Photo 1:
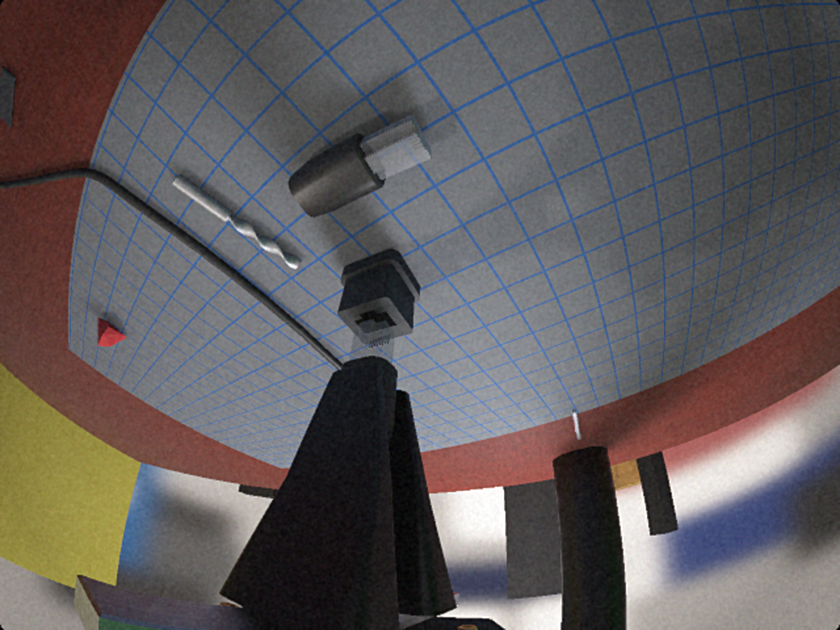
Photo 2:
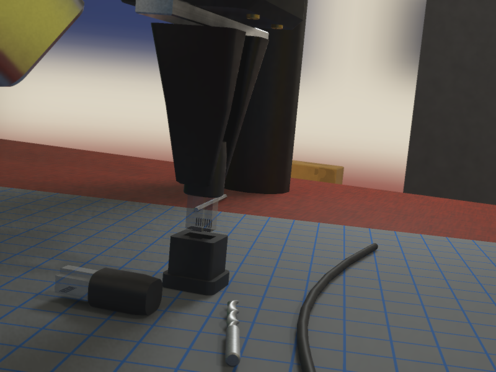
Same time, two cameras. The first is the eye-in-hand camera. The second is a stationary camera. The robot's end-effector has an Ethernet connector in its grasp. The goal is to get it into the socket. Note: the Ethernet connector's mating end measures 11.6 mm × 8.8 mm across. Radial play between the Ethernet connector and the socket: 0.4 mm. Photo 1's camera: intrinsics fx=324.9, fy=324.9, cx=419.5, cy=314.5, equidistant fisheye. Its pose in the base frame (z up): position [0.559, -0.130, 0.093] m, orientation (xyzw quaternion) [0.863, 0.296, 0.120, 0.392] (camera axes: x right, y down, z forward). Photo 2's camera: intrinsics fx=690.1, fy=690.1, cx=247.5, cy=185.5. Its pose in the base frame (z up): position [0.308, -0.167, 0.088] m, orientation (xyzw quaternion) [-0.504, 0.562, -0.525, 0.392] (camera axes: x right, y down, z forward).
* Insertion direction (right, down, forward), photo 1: [0.02, -0.75, 0.66]
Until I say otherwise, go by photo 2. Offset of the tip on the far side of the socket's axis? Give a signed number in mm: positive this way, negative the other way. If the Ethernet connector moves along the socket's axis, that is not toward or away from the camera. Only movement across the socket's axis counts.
0
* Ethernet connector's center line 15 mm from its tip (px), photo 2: [203, 194]
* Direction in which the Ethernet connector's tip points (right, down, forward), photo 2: [-0.09, 0.99, 0.14]
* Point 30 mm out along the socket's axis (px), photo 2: [205, 166]
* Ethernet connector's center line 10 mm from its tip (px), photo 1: [371, 355]
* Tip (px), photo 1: [374, 330]
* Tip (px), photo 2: [200, 229]
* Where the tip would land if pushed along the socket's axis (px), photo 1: [375, 323]
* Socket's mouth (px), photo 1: [375, 323]
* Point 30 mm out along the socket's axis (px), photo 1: [364, 404]
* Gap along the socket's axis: 3 mm
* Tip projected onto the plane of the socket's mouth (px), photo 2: [200, 235]
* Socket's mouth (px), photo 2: [199, 235]
